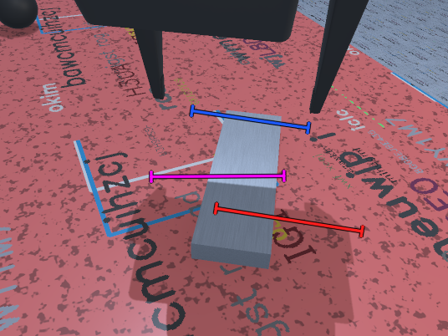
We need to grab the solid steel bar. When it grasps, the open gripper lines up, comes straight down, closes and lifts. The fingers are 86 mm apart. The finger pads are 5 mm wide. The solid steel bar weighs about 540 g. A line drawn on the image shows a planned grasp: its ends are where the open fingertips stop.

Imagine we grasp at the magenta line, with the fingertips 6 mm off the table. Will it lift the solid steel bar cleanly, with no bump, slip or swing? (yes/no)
yes
